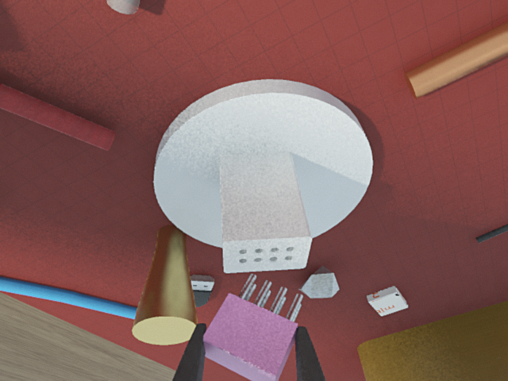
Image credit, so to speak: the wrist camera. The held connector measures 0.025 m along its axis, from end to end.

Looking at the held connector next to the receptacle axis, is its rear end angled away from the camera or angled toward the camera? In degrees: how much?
Toward, 6 degrees
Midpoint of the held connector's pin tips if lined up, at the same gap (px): (270, 287)
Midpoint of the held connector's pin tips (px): (275, 290)
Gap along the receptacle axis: 11.7 mm

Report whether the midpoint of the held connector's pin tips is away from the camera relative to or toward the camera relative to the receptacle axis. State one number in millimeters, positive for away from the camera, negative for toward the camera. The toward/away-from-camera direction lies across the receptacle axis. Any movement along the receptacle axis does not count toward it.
1.8

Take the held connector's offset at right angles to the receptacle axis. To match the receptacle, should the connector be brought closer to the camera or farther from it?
Closer

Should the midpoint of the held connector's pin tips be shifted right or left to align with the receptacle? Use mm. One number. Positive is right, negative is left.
-1.5

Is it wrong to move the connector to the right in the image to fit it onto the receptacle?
Yes
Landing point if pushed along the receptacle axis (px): (271, 258)
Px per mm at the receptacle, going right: 3.1

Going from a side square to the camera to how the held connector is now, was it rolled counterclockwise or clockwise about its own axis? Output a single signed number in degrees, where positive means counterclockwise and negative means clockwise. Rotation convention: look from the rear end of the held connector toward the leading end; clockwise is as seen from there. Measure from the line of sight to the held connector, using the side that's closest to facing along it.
11
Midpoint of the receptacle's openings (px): (266, 255)
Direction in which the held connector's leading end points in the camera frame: [0.44, -0.63, 0.64]

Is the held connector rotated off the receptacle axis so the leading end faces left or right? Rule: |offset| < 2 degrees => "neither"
Right

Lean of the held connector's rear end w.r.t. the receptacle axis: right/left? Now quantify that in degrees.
Left, 31 degrees

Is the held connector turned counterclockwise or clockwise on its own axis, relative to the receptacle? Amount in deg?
Counterclockwise, 1 degree
